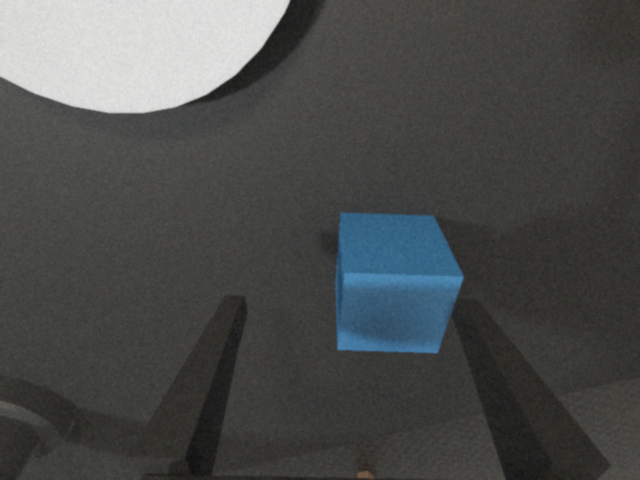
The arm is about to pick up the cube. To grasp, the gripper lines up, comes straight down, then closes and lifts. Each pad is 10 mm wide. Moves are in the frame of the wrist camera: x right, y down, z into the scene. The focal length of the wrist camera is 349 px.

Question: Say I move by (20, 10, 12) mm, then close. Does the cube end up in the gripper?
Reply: No.

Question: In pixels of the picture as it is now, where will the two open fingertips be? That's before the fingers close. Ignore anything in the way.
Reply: (301, 322) and (491, 324)

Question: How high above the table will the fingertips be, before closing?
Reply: 51 mm

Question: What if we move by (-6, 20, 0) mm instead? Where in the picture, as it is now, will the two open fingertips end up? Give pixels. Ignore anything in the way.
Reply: (231, 357) and (438, 360)

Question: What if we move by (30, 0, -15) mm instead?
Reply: (324, 312) and (558, 315)

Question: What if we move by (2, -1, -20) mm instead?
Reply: (239, 311) and (483, 314)
